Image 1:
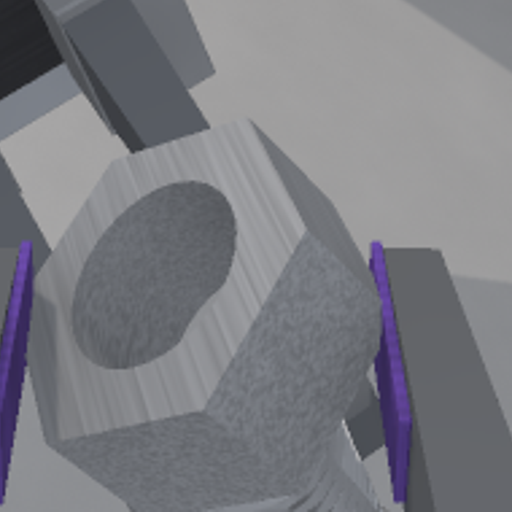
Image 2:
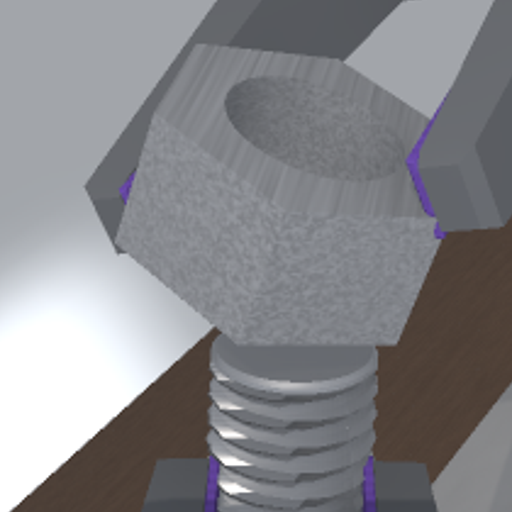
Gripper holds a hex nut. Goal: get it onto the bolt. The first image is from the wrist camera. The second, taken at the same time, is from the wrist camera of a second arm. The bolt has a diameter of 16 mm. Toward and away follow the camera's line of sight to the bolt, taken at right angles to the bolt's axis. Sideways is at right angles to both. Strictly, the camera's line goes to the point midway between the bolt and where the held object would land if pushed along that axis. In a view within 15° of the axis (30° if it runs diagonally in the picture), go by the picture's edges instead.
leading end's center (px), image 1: (247, 354)
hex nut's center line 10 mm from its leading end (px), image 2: (303, 160)
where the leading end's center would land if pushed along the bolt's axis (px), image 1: (272, 405)
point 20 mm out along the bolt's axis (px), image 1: (185, 300)
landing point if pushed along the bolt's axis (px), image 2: (266, 343)
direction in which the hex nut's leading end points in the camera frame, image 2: [-0.31, 0.86, 0.40]
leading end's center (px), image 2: (270, 251)
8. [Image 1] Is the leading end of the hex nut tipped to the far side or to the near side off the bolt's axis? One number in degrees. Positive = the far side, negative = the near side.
-11.9
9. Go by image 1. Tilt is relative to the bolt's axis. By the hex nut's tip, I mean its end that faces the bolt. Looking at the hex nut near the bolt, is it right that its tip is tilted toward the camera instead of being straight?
Yes
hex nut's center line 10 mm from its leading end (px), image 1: (178, 293)
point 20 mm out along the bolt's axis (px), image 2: (303, 136)
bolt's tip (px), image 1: (246, 420)
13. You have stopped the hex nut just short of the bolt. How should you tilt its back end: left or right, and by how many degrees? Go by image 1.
Right, 16.5°
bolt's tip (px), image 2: (294, 346)
